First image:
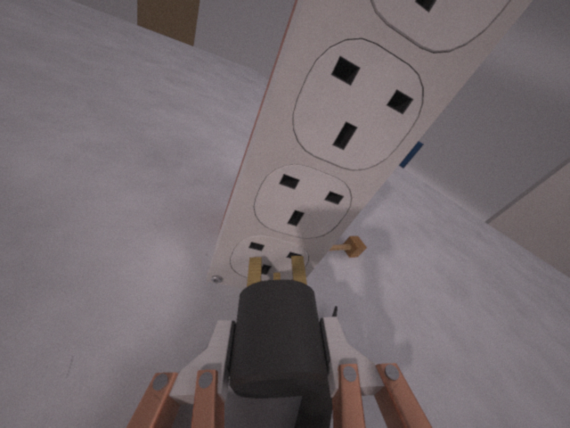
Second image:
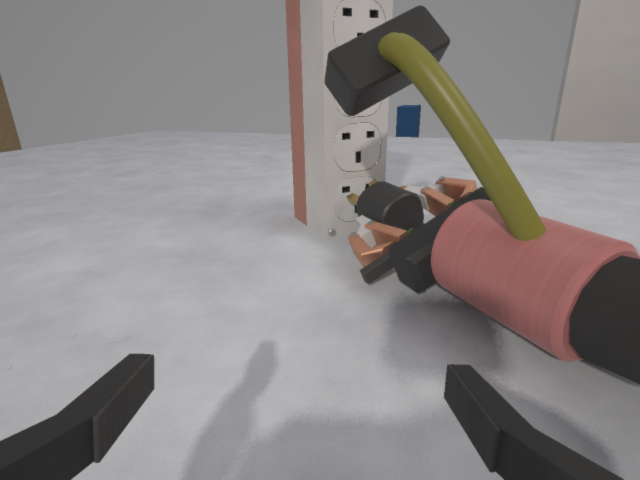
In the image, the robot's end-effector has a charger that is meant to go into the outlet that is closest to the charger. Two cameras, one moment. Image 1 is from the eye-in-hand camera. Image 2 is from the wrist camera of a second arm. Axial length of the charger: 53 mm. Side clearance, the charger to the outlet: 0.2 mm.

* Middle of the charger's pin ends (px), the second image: (364, 199)
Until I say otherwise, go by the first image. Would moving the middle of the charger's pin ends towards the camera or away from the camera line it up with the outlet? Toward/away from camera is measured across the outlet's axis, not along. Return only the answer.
Towards
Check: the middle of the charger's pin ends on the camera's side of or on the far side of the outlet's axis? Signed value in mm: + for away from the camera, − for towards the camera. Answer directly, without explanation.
1.8
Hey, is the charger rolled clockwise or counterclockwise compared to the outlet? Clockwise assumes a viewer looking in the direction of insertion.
Counterclockwise
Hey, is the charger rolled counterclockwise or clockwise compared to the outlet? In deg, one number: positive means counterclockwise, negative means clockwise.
23
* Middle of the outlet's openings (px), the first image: (269, 262)
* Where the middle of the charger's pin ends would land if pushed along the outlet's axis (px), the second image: (362, 198)
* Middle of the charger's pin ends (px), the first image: (276, 268)
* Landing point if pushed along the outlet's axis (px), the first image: (276, 263)
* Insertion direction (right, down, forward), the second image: [-0.43, -0.32, 0.84]
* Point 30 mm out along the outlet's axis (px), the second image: (377, 208)
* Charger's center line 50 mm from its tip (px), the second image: (401, 218)
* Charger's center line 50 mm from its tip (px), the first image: (278, 378)
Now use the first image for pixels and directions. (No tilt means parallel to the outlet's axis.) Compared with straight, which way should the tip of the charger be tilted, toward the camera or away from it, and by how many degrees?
Away from the camera, 3°
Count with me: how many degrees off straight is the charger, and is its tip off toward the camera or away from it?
3 degrees, toward the camera.
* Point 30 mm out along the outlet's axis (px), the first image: (268, 314)
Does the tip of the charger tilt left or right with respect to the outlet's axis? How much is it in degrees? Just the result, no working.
0°
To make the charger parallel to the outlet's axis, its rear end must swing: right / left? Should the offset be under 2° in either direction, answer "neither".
neither
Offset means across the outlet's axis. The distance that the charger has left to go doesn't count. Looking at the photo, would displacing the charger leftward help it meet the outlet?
Yes
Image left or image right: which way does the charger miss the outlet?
Image right
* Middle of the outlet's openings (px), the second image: (357, 199)
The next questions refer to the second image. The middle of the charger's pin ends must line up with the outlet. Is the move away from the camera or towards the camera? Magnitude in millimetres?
Towards, 3.9 mm
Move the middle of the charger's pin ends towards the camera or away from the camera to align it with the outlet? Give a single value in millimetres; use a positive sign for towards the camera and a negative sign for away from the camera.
3.9
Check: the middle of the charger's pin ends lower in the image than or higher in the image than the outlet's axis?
Higher
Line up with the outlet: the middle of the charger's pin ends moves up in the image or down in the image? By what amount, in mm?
Down, 1.9 mm
